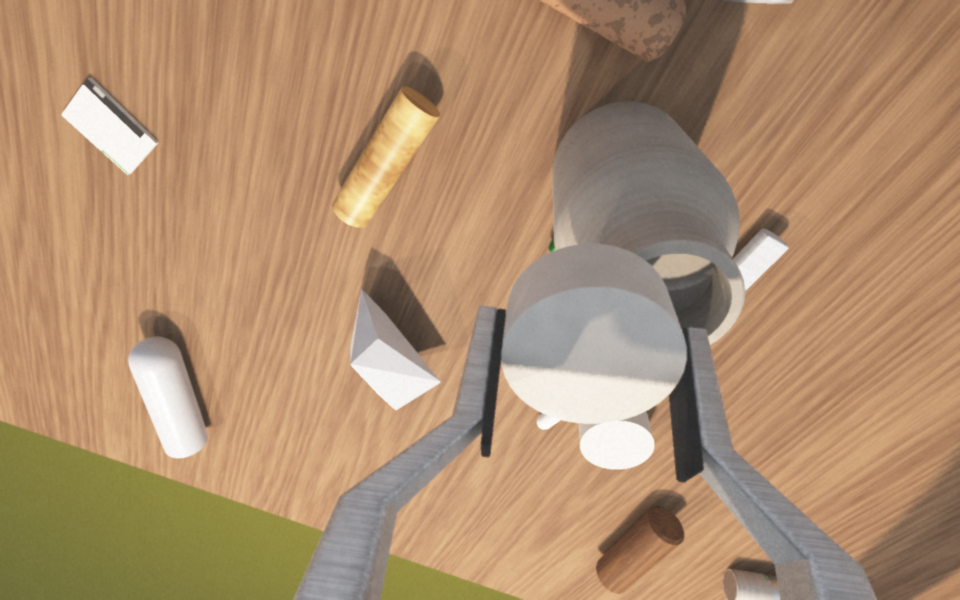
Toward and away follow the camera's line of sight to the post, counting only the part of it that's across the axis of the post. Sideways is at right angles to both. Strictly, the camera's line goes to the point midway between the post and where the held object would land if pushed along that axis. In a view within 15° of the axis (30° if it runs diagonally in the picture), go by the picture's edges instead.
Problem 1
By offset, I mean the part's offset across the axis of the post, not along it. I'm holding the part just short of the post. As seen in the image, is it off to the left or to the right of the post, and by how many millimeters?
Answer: To the left, 18.7 mm

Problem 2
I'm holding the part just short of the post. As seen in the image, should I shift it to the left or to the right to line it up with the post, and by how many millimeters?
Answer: To the right, 18.7 mm
